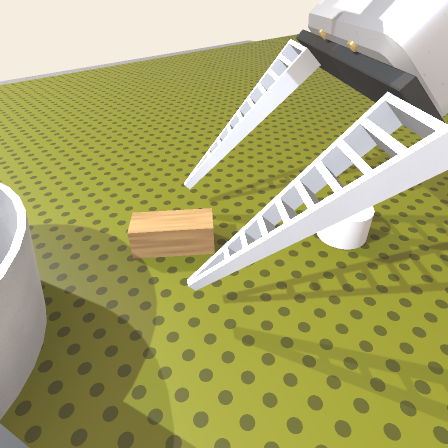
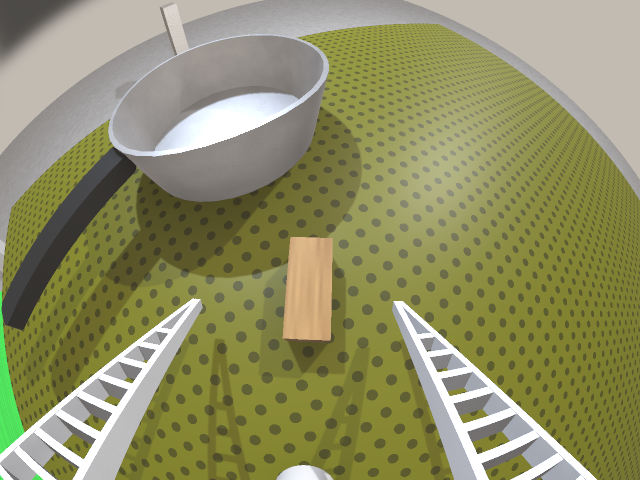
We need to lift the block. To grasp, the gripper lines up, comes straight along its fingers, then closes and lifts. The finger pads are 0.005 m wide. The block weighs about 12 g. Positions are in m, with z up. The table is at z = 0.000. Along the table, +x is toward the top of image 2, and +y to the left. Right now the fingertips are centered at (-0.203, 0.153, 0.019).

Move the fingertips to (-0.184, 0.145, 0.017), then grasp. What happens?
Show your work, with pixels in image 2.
Open fingertips: (223, 270) and (403, 270)
Their height above the table: 0.017 m
Way in: clear.
The fingers overlap it by 0.007 m from their tips.
Width at the pads: 0.021 m
Once gripped, the pads press on it head-on.
Weight: about 12 g
Center of mass: (309, 291)
The pads can hold that.
Answer: It's held firmly, and lifts cleanly.

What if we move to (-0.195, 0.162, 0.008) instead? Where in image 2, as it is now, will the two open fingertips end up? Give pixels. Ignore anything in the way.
(197, 293) and (369, 296)
